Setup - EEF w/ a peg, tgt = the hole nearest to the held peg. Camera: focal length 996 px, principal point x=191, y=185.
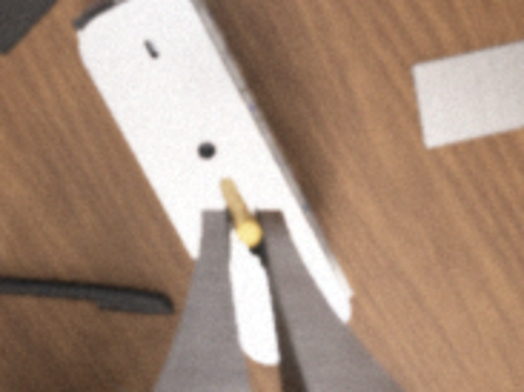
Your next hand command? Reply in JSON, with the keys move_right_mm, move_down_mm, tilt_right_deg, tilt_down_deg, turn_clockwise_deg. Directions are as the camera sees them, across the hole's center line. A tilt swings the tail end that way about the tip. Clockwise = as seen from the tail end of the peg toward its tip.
{"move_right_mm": -4.2, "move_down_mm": -1.6, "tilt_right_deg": -1, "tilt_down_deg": 8, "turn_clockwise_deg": 0}

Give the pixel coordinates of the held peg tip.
x=226, y=184

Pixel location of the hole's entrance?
x=206, y=150

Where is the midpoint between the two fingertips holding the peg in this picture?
x=240, y=217

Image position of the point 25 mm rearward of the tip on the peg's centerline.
x=234, y=201

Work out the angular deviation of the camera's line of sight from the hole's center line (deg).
14

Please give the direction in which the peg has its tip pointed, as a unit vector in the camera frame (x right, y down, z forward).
[-0.02, -0.14, 0.99]

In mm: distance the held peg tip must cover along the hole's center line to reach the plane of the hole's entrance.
Can't tell exactly from nearly end-on: roughly 6 to 32 mm. A side view would help.

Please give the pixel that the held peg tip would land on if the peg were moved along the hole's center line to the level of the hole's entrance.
x=223, y=157

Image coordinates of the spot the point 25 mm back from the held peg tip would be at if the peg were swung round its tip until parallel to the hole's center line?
x=231, y=217
